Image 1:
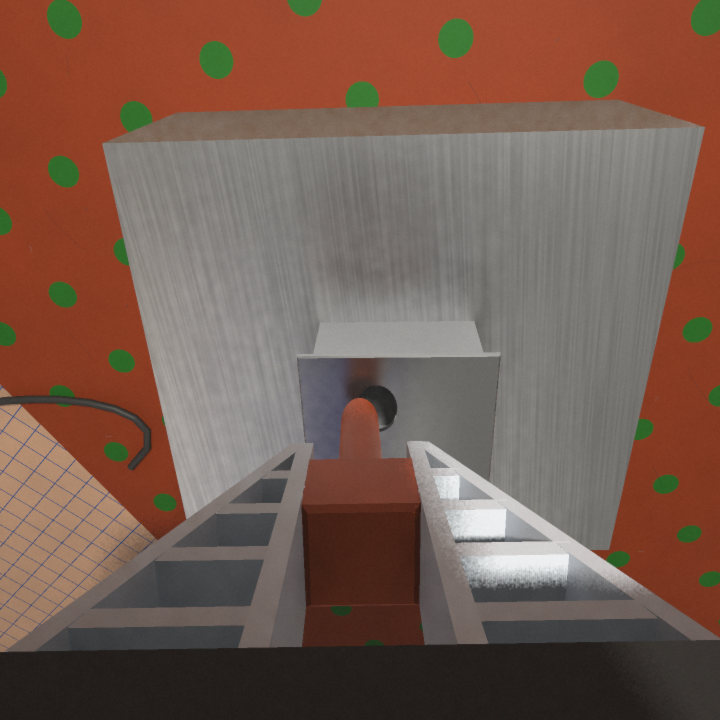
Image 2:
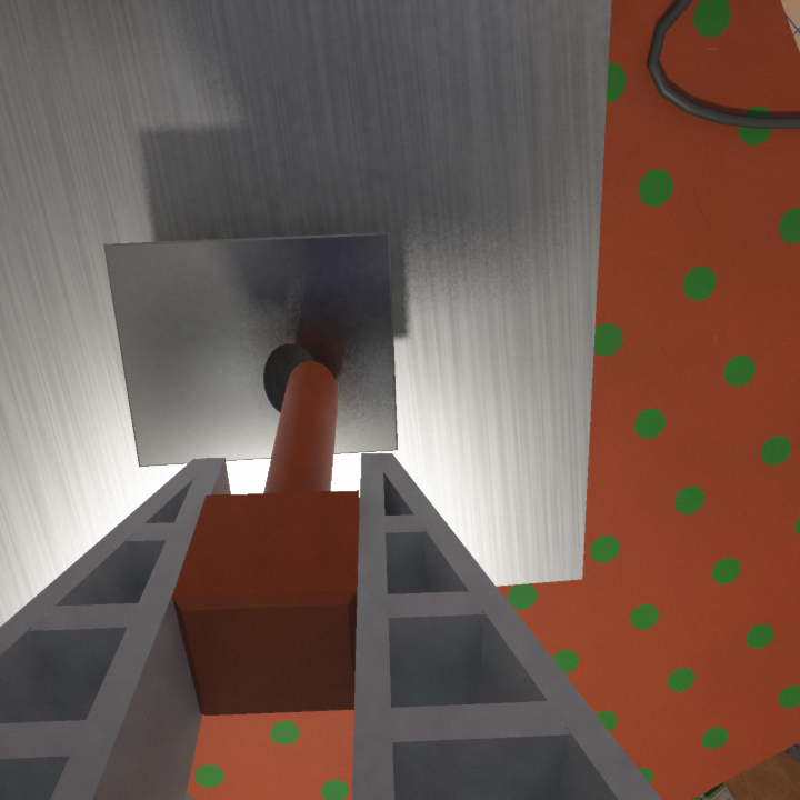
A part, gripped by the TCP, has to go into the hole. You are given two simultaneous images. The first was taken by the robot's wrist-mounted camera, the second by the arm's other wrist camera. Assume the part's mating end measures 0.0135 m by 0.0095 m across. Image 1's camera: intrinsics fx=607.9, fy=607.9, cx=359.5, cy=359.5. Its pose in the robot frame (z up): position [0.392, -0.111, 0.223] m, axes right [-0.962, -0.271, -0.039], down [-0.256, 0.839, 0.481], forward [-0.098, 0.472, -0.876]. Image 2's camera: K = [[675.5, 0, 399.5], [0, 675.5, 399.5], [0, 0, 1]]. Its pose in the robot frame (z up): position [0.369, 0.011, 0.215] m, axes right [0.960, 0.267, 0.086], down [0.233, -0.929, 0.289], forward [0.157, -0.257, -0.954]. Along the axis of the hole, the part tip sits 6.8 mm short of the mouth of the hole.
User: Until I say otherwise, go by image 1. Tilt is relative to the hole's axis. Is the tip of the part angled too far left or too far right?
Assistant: Too far left
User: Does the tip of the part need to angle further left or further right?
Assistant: Further right
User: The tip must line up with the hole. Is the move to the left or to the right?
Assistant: right
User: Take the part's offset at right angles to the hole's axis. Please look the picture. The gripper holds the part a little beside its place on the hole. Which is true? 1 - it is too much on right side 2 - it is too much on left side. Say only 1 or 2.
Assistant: 2
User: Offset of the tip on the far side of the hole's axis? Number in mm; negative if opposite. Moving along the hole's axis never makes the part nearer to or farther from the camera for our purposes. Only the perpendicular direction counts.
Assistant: -0.3
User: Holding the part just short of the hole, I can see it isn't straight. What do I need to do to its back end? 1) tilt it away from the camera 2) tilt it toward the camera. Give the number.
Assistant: 1
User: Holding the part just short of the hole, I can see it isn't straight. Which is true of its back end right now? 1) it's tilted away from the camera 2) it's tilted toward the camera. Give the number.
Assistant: 2
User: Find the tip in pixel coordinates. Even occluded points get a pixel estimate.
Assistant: (359, 422)
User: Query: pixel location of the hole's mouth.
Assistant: (377, 409)
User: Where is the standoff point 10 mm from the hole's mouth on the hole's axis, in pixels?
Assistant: (376, 431)
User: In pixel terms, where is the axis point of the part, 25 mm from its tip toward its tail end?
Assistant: (360, 464)
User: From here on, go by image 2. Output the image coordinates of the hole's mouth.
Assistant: (291, 381)
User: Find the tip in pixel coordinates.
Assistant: (312, 392)
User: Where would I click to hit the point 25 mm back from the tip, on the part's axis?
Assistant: (301, 472)
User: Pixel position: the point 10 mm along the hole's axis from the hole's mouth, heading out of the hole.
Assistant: (287, 395)
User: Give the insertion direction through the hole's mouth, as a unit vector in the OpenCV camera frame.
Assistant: [-0.09, -0.29, 0.95]
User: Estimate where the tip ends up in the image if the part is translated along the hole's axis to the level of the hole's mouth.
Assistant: (314, 382)
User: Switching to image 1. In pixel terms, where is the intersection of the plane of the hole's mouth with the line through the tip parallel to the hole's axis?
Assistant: (360, 407)
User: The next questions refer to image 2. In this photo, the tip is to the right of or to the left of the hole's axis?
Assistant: right
